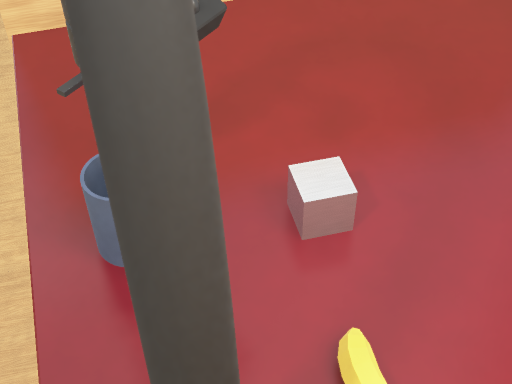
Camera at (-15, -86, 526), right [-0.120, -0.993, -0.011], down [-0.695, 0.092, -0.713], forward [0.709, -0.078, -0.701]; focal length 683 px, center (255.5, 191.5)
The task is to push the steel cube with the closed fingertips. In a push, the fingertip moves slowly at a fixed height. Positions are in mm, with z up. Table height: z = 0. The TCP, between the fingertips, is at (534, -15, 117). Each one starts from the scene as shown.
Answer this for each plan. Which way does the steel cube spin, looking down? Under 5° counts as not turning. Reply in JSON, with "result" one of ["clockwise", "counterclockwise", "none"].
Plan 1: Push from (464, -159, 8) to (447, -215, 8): {"result": "counterclockwise"}
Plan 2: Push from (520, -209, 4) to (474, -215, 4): {"result": "clockwise"}
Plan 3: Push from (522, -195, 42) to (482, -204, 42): {"result": "none"}
